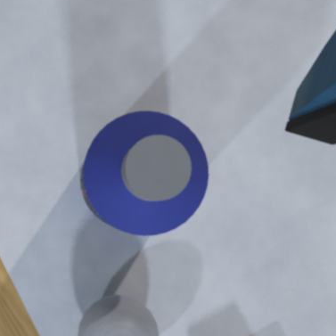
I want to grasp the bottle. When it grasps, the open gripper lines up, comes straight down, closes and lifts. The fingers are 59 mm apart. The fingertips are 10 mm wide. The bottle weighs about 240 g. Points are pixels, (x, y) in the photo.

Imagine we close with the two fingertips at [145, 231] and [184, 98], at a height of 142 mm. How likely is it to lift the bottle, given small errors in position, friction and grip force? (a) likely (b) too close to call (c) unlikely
b
